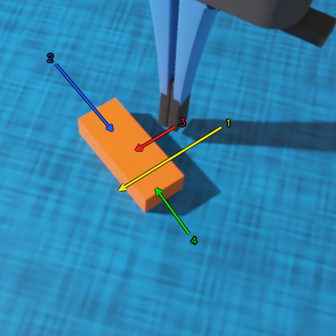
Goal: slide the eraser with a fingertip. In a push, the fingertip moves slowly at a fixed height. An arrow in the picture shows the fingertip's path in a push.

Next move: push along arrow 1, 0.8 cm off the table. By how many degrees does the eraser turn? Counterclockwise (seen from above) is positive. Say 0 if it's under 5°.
-53
